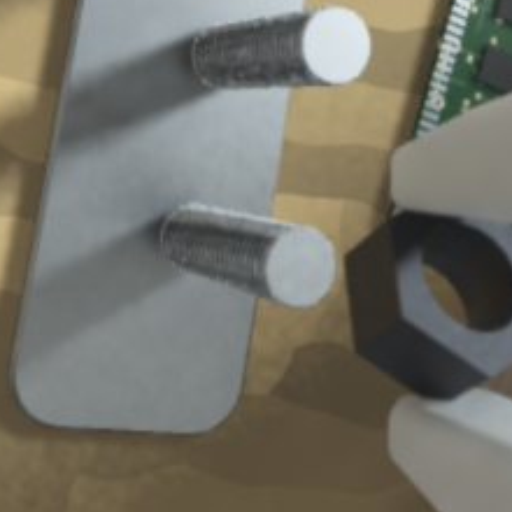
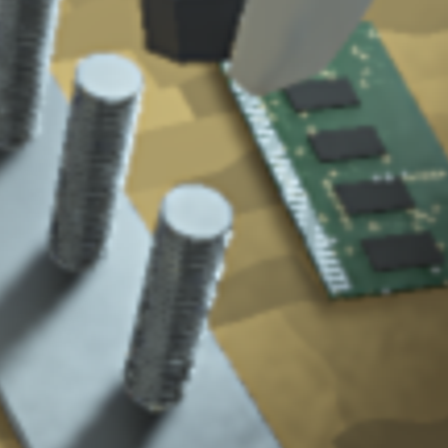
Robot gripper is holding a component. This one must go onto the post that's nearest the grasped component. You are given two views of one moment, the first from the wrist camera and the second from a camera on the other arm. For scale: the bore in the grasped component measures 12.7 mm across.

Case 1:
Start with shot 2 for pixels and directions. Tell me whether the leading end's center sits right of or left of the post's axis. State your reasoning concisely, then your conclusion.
Leading end at x=220, y=46, post at x=196, y=211
Gap along the axis ≈ 37.7 mm
Pushed straight on, it lands at x=180, y=219
Its miss has a component of 14.3 px left
Scale that way ≈ 6.41 px/mm
Offset = 14.3 / 6.41 = 2.2 mm
Final answer: left

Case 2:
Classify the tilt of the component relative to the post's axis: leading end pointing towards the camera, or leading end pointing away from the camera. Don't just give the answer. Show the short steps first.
If it were straight, the component would be seen about 48° from end-on
It's seen about 75° from end-on
Its tail end leans 75 - 48 = 27° away from the camera, so its leading end points towards the camera
Final answer: towards

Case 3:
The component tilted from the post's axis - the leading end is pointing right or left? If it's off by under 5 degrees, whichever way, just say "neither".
right

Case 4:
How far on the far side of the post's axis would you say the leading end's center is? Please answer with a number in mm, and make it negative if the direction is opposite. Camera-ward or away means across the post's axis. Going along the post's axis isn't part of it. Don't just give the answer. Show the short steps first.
Shot 2: leading end at x=220, y=46, post at x=196, y=211
Shot 1: leading end at x=420, y=313, post at x=301, y=268
Let g be the gap along the axis, d the offset away from shot 2's camera, and s the offset to the right in shot 2
s ≈ -2.2 mm
In shot 2 it looks 24.2 mm out along the axis: 0.69 g + 0.72 d = 24.2
In shot 1 it looks 1.2 mm across the axis (down is positive): -0.87 d + 0.49 s = 1.2
Solving: g = 37.8 mm, d = -2.6 mm
Final answer: -2.6
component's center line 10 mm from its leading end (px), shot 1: x=471, y=277
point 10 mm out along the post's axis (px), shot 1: x=333, y=277
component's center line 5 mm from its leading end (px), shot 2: x=217, y=13
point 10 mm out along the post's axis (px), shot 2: x=207, y=168
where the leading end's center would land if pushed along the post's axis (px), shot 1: x=279, y=270

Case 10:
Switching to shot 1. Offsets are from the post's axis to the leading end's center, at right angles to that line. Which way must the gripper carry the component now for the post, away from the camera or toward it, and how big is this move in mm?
Away from the camera, 3.2 mm.

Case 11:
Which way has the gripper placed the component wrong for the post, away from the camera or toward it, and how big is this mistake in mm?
Toward the camera, 3.2 mm.
